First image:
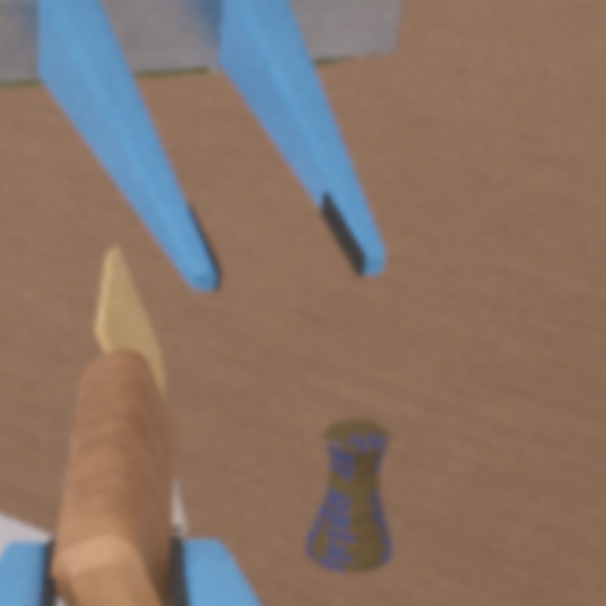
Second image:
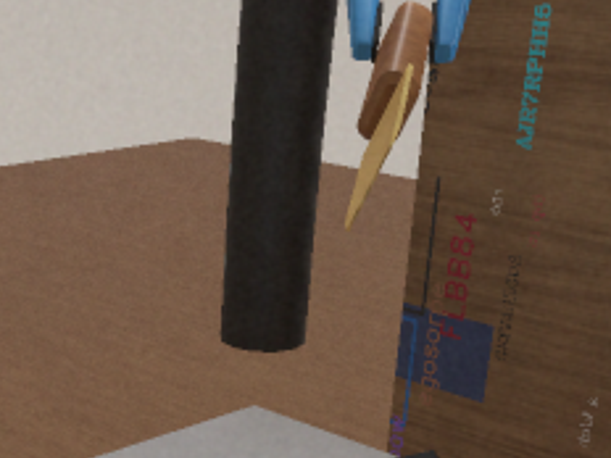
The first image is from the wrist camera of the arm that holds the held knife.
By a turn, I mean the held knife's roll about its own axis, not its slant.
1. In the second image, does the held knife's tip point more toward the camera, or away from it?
toward

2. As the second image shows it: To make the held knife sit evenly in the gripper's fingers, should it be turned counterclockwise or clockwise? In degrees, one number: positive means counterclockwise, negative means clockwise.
+22
